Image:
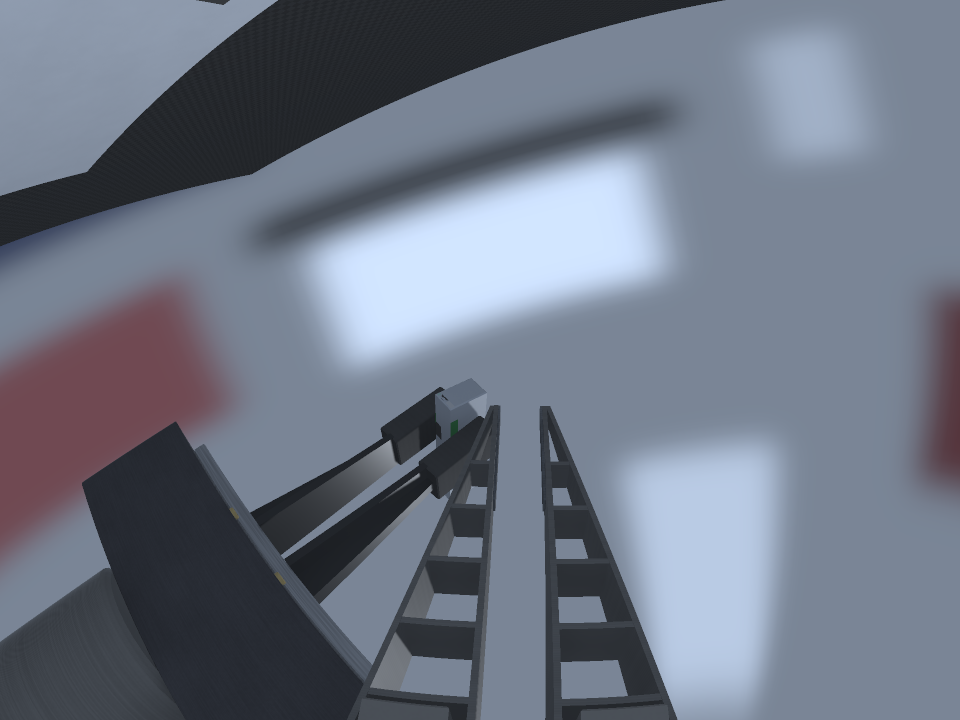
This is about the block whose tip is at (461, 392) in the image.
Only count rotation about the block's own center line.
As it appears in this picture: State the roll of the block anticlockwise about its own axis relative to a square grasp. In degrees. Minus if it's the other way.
-9

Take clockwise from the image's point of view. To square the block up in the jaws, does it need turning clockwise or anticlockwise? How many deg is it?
9 degrees anticlockwise

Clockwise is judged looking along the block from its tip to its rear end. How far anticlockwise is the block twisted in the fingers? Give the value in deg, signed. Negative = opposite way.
-9
